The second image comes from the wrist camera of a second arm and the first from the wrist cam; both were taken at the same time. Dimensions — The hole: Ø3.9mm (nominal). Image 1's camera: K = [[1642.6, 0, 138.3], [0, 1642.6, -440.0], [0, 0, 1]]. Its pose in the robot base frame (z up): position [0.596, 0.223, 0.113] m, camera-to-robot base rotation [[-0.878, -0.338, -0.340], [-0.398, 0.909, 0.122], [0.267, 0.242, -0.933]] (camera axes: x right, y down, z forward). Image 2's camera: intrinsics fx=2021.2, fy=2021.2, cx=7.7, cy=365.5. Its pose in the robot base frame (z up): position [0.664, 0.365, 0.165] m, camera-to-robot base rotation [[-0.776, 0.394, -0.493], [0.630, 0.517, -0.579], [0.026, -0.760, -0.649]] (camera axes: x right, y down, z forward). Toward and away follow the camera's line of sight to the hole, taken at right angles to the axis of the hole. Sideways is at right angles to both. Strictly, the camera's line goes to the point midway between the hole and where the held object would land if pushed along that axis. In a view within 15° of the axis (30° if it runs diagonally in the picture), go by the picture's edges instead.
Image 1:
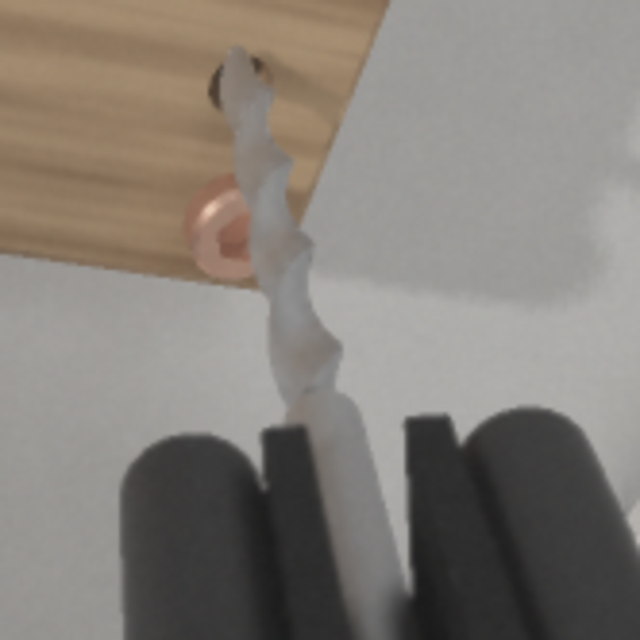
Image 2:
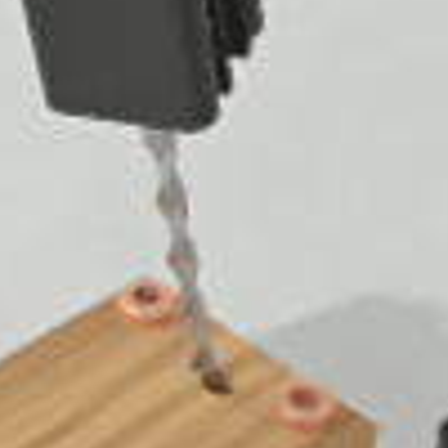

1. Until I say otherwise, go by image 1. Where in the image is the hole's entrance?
[240, 85]

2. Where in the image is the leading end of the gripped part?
[242, 69]

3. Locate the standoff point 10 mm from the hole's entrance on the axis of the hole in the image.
[301, 186]

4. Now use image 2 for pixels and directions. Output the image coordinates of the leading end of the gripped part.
[201, 368]

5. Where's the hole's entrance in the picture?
[220, 382]

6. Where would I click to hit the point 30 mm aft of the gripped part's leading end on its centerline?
[162, 153]

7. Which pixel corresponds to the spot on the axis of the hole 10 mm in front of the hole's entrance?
[229, 305]

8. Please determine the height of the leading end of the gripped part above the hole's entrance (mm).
1.4 mm

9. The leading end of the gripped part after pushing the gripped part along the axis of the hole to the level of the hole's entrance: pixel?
[200, 378]

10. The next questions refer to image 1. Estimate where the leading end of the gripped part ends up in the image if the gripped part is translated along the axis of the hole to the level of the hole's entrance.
[234, 56]

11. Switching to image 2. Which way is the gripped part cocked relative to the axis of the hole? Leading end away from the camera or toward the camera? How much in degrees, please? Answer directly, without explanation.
away, 10.7°

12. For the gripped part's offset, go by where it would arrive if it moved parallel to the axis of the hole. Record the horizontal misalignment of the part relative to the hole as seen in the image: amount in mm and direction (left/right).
2.0 mm left

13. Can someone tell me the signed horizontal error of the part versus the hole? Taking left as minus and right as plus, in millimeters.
-2.0 mm

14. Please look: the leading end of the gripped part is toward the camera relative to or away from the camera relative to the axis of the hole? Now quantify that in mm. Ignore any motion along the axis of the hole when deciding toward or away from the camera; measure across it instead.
away, 0.2 mm

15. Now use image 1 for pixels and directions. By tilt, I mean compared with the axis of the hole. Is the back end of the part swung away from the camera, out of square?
No
